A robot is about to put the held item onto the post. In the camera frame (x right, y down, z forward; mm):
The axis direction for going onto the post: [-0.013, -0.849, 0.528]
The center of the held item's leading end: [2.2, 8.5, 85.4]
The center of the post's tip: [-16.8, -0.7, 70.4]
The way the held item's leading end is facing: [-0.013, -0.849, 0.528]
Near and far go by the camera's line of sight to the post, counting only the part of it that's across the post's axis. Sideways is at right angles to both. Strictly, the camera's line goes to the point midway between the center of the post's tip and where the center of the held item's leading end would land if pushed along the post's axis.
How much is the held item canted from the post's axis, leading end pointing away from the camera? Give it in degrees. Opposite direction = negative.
0

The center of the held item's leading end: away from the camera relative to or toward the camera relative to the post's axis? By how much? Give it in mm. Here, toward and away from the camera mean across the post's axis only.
away, 16 mm

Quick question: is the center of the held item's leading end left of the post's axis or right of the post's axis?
right
